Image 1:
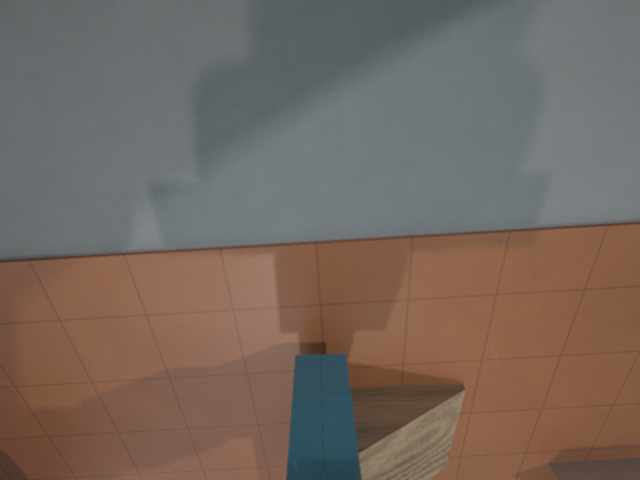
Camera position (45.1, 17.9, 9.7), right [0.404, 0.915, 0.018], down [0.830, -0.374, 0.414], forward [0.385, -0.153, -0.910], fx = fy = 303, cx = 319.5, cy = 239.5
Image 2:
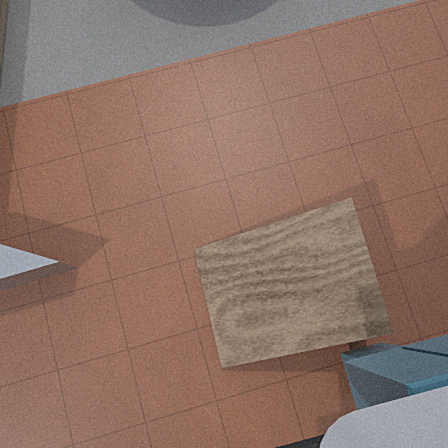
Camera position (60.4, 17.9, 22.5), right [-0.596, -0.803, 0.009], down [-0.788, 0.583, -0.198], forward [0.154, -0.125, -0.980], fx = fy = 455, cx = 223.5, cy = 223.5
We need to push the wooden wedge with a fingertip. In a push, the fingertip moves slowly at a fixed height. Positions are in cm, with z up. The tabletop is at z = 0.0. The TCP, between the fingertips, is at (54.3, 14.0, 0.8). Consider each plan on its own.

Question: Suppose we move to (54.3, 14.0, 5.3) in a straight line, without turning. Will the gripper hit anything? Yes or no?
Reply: No

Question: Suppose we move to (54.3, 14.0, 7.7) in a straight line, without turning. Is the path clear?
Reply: Yes.

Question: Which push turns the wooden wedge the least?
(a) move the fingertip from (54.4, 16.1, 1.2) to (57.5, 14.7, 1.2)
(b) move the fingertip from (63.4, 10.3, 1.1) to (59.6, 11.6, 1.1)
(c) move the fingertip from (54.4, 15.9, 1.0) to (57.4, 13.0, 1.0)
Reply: (a)

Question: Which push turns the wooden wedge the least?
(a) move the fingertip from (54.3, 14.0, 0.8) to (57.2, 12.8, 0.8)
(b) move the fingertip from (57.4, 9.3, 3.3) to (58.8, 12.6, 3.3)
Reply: (b)

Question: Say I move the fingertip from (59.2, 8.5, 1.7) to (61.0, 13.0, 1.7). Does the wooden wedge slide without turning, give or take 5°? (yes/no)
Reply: no

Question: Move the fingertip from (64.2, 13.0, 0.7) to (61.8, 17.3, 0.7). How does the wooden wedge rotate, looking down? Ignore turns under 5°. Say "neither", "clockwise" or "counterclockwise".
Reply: counterclockwise

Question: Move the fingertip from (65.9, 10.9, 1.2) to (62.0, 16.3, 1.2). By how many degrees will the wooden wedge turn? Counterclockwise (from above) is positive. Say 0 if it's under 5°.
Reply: 30

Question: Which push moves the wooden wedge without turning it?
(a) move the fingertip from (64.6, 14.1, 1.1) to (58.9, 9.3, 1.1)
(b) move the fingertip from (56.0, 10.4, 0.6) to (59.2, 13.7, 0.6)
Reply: (b)
